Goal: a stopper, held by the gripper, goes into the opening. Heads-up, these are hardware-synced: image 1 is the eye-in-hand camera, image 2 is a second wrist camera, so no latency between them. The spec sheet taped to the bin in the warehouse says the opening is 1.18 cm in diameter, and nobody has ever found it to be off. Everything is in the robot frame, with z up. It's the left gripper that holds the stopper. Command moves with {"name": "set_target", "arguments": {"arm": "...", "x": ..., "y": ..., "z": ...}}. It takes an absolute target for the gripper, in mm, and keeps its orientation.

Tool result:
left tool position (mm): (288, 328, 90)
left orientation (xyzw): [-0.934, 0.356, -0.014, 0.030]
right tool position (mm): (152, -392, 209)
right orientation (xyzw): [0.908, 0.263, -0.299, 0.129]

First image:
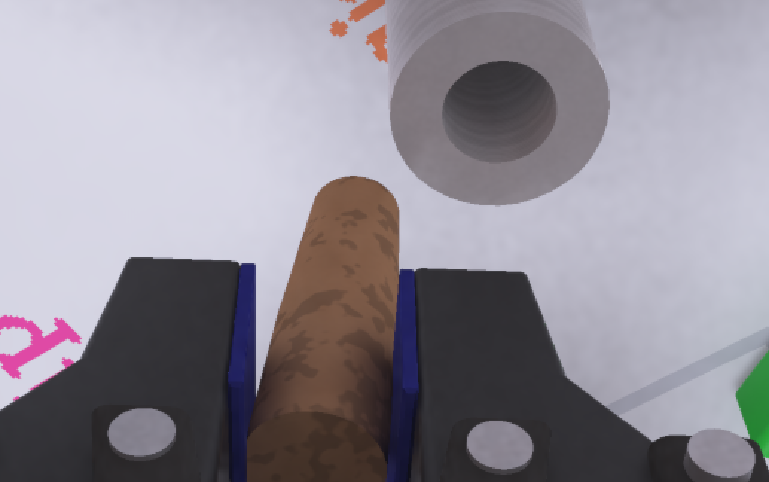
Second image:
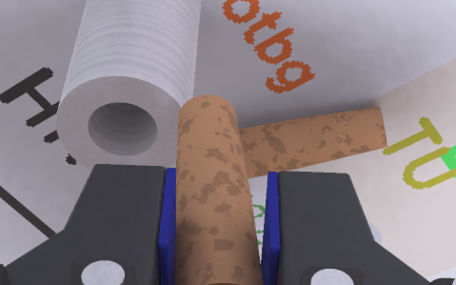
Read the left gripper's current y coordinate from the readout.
328

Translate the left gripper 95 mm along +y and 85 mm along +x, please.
{"name": "set_target", "arguments": {"arm": "left", "x": 373, "y": 423, "z": 90}}

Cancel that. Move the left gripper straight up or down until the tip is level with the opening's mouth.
{"name": "set_target", "arguments": {"arm": "left", "x": 288, "y": 328, "z": 84}}
